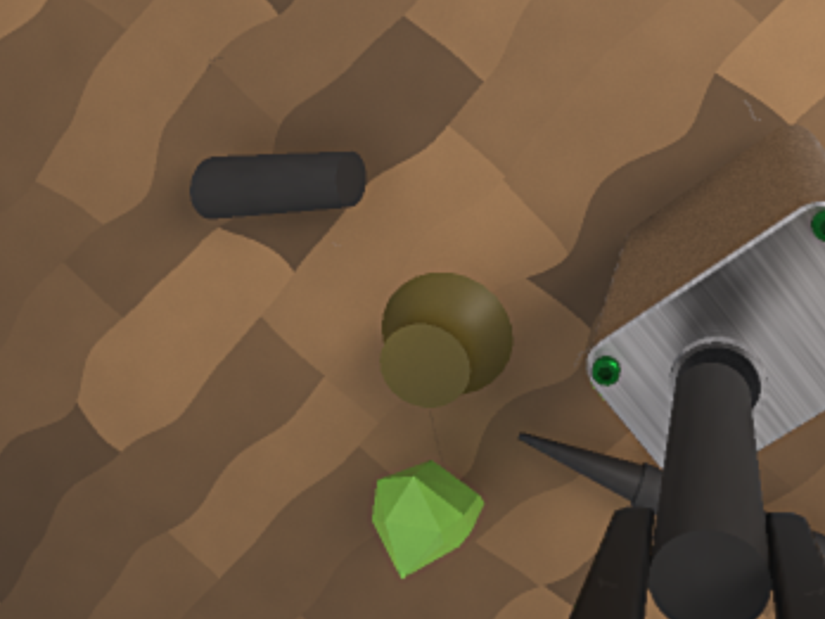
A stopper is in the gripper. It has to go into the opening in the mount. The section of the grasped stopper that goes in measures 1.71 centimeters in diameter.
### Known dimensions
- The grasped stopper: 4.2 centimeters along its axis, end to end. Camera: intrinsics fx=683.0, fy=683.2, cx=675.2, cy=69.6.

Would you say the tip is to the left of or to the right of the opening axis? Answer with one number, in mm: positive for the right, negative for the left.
-1

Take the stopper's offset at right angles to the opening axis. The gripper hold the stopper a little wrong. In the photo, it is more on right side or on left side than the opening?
Left side

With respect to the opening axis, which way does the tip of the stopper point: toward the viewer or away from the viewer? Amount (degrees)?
0°
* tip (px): (712, 397)
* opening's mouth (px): (718, 386)
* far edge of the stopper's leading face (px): (711, 431)
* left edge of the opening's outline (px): (675, 384)
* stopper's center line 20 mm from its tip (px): (711, 470)
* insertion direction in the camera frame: [0.06, -0.18, 0.98]
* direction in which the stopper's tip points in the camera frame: [0.06, -0.18, 0.98]
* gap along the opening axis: 2 mm
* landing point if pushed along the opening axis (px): (712, 392)
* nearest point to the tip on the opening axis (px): (718, 391)
